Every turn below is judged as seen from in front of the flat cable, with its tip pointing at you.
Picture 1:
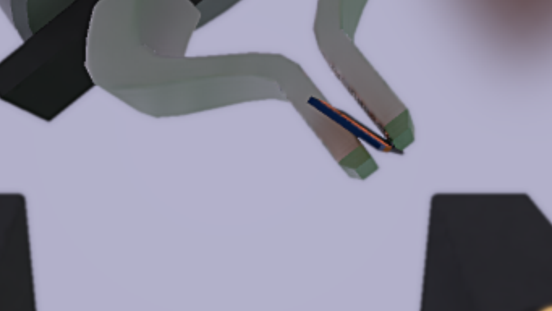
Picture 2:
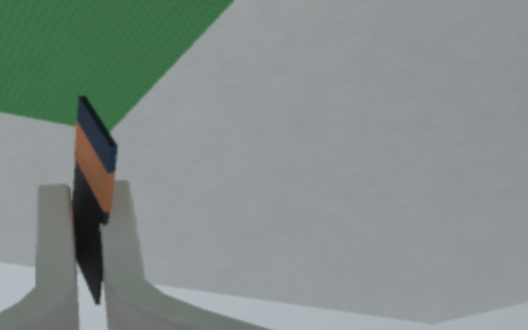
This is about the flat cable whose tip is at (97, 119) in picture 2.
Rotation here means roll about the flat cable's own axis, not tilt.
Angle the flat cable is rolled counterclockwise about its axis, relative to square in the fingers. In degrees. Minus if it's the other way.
17
